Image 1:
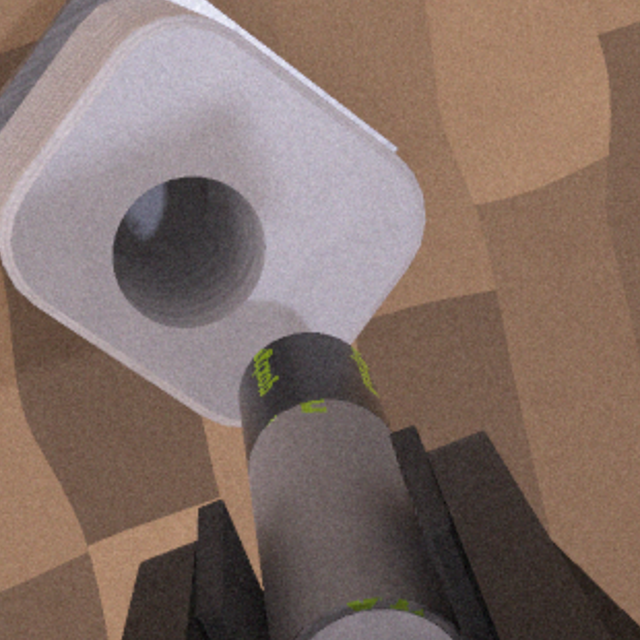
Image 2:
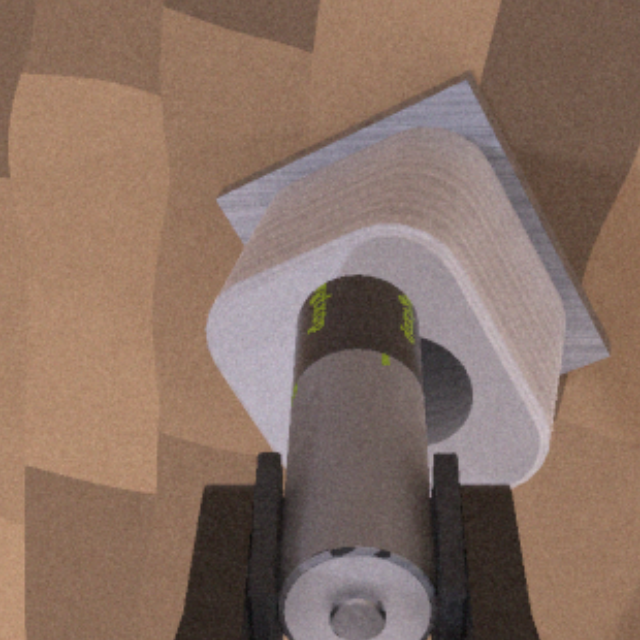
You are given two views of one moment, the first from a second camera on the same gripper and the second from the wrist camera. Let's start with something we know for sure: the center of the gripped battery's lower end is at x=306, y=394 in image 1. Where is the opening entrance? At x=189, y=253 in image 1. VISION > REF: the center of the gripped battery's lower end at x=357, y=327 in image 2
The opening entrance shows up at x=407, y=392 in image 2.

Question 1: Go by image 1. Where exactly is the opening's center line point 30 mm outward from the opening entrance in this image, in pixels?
x=254, y=336
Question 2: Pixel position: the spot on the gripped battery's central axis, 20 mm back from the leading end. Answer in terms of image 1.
x=328, y=486
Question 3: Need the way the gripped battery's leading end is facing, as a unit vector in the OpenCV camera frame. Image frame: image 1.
[-0.04, -0.28, 0.96]
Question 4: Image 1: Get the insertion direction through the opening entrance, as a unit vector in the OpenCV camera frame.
[-0.21, -0.20, 0.96]
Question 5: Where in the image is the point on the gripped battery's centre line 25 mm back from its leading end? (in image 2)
x=357, y=450
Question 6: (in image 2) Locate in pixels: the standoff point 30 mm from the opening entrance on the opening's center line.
x=365, y=533
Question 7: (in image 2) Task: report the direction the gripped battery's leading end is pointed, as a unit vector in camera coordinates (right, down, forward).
[-0.01, -0.57, 0.82]
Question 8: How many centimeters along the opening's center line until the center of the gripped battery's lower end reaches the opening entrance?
1.17 cm
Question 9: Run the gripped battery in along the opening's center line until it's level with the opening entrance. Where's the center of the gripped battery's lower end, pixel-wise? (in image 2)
x=375, y=281
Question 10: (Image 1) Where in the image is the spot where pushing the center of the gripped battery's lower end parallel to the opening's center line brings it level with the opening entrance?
x=278, y=359
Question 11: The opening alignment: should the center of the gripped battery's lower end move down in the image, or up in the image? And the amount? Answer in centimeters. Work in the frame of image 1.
1.28 cm up
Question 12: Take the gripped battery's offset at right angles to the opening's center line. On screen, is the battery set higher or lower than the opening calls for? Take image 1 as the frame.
lower
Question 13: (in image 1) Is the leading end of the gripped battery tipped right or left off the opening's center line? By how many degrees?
10° right
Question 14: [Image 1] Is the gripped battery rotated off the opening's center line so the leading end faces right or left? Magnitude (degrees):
10° right
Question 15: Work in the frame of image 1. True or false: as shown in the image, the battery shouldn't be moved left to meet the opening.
False
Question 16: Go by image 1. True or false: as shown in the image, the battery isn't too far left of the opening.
True
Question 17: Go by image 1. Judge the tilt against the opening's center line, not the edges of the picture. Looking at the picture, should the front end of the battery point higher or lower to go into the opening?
lower
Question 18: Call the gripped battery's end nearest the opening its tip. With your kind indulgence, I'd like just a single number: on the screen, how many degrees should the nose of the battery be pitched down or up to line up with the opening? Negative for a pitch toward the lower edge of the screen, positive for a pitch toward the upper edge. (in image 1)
-4°
